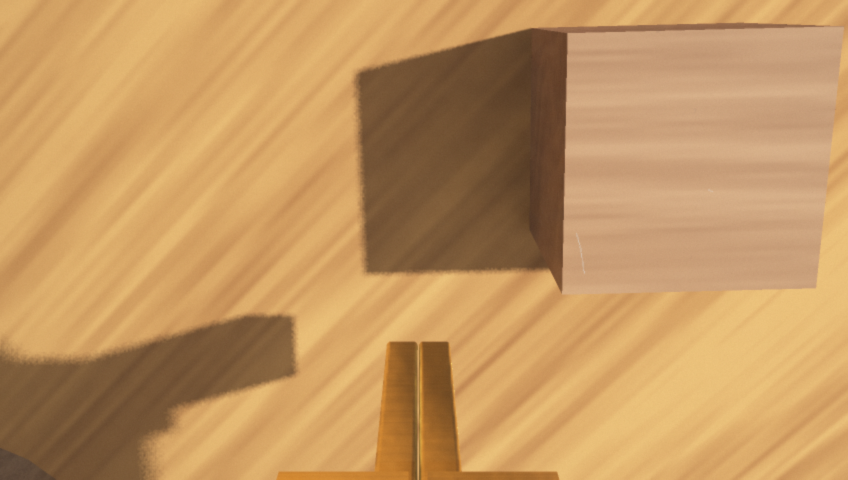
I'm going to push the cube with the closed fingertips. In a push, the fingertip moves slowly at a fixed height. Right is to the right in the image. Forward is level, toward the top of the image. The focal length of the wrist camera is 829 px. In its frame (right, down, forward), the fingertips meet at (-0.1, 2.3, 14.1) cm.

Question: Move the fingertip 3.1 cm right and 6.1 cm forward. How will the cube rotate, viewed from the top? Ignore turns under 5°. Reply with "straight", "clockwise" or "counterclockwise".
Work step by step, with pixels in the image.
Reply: The push goes from (418, 377) to (622, 3).
In the image, it goes mostly up.
The center of mass is at (660, 145). Projected to the push's height, it's at (687, 160).
The push's line passes left of the center of mass.
Pushing up, left of the center of mass, turns it clockwise.
Answer: clockwise
